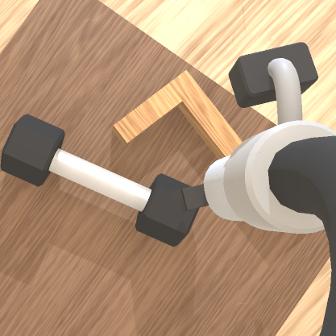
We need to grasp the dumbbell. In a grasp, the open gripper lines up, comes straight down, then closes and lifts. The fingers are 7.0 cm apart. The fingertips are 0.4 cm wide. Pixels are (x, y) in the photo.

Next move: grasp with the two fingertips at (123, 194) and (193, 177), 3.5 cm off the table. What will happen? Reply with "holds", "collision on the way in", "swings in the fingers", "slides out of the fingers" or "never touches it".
collision on the way in
